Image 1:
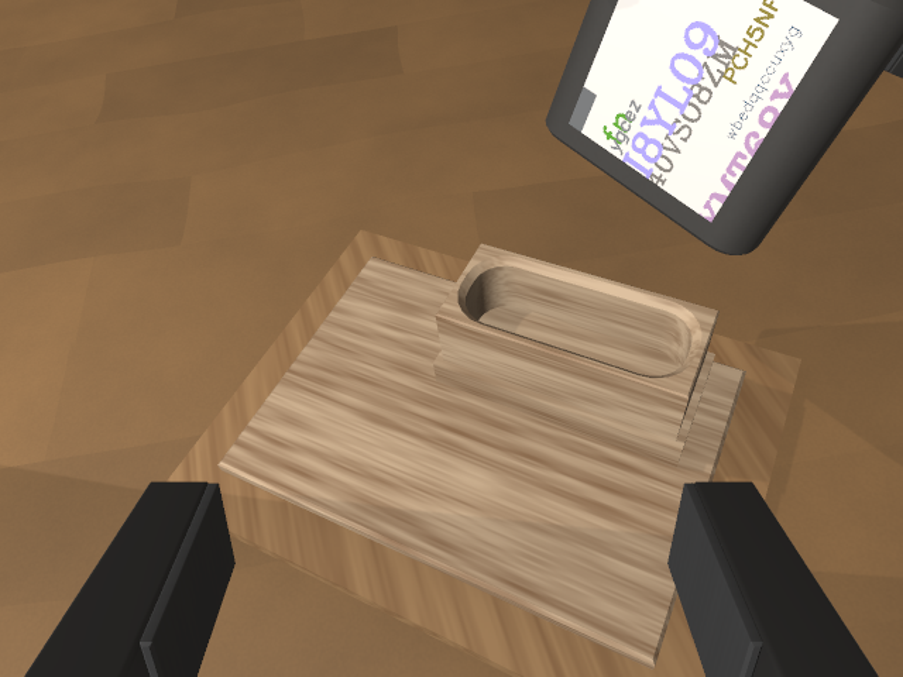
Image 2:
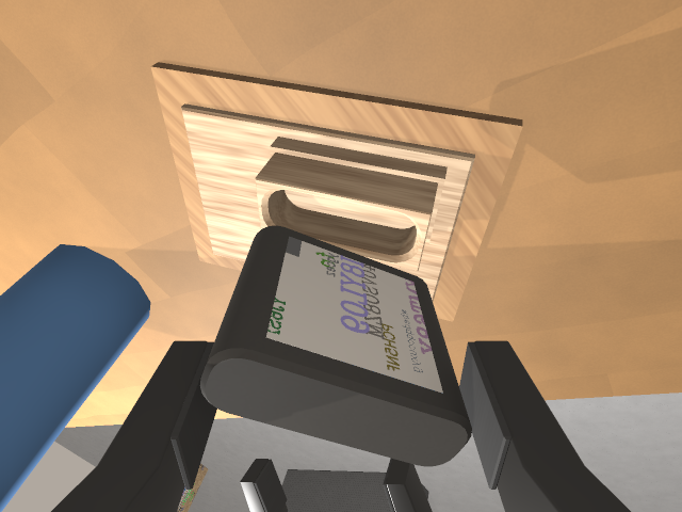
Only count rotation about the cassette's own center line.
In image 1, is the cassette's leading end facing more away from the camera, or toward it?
away

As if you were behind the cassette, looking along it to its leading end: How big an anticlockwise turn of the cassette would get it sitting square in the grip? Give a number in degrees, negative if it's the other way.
23

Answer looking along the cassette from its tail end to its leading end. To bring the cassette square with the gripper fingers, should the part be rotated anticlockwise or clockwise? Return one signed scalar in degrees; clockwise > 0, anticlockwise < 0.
-23

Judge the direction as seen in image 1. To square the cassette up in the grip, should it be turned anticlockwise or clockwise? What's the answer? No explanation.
anticlockwise

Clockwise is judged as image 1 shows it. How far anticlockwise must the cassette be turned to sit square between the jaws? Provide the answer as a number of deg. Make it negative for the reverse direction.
23
